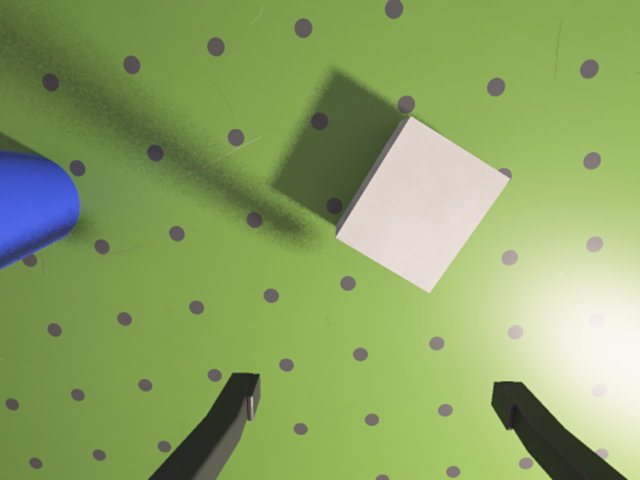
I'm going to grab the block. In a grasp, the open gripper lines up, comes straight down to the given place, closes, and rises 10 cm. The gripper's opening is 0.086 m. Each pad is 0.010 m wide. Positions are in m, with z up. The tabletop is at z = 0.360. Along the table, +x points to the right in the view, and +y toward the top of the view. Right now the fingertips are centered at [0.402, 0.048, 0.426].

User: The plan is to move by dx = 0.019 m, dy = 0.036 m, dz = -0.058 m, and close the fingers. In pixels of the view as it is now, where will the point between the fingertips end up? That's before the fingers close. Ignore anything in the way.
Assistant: [404, 254]

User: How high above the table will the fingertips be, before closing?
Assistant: 0.008 m

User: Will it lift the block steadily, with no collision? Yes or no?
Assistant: No

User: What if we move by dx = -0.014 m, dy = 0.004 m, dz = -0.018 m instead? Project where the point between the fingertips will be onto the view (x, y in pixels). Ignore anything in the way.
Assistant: [336, 354]

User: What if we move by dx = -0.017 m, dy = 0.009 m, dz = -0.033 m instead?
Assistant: [330, 327]
